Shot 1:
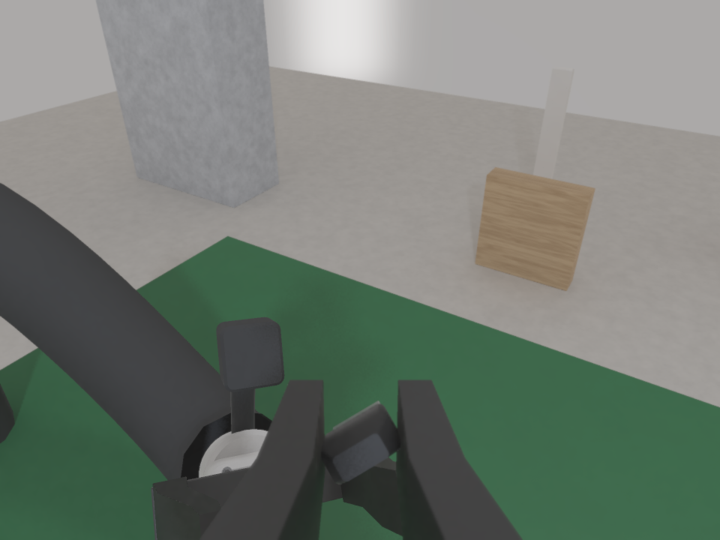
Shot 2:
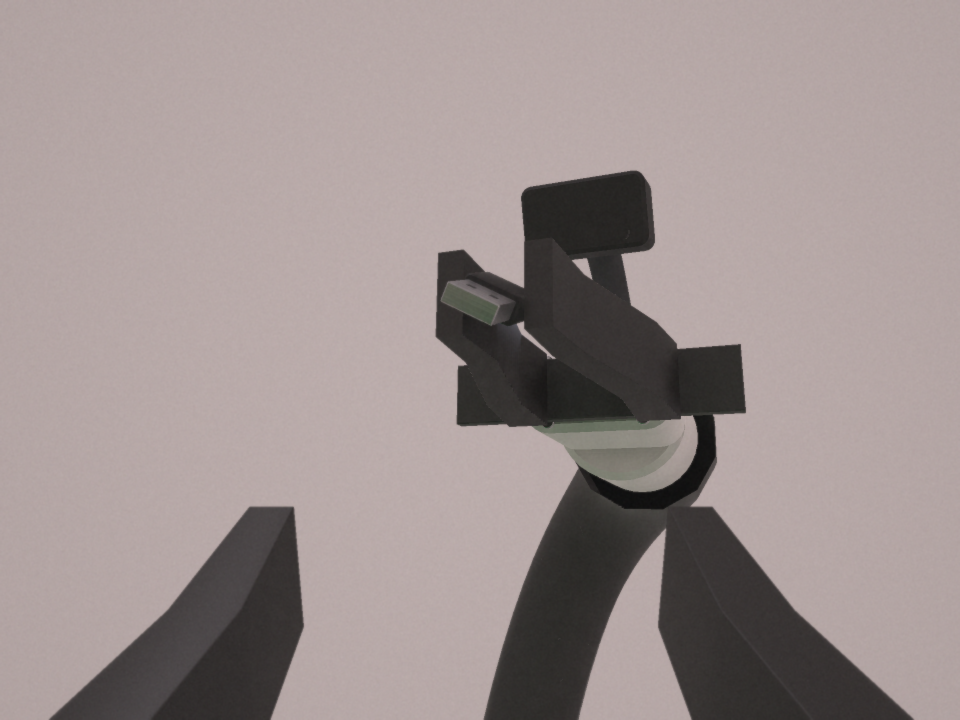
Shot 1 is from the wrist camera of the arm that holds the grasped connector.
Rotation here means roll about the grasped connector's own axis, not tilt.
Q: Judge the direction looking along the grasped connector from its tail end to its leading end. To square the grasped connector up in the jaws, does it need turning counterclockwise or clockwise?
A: clockwise
